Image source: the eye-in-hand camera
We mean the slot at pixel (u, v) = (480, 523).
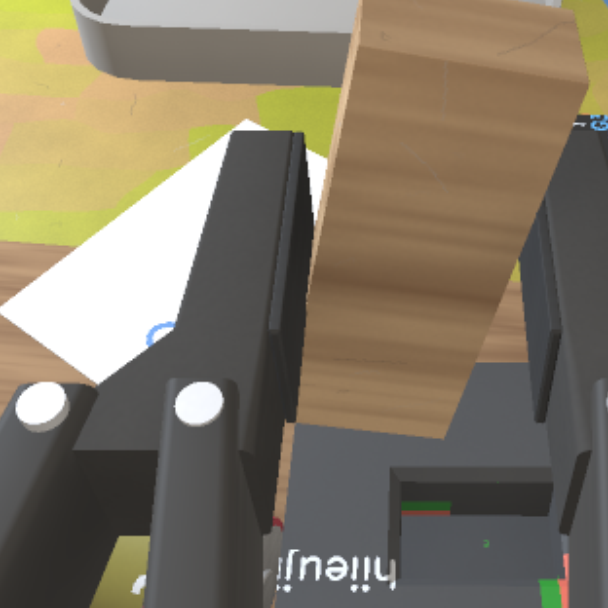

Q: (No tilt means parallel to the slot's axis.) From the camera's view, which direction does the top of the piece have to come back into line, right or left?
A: Left

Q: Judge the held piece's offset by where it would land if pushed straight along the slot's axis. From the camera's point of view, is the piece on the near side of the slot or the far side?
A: The far side.

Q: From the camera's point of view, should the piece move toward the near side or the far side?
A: Toward the near side.

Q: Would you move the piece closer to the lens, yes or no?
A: Yes

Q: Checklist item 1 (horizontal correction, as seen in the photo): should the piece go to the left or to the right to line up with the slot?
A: Right

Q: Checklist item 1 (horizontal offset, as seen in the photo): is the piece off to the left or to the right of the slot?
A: Left
